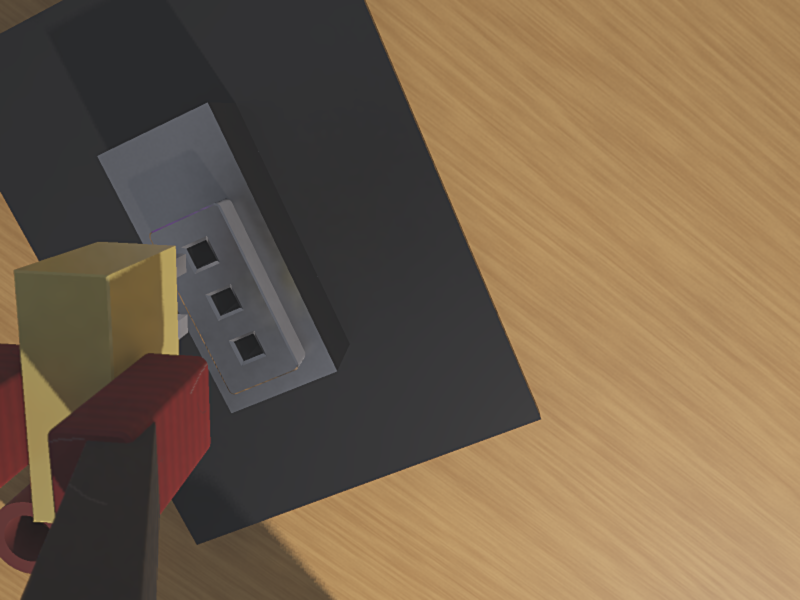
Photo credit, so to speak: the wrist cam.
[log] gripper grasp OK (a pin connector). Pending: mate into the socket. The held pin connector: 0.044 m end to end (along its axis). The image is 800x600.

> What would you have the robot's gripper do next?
Twist the pin connector 26 deg counterclockwise, as seen from its back end. Shift the pin connector 0.09 cm right and 0.26 cm toward the bottom of the picture. Then push it straight in.
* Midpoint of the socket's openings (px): [224, 302]
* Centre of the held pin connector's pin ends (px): [178, 323]
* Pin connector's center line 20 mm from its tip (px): [137, 353]
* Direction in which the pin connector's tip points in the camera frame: [0.06, -0.23, 0.97]
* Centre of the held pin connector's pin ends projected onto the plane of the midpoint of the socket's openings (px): [219, 291]
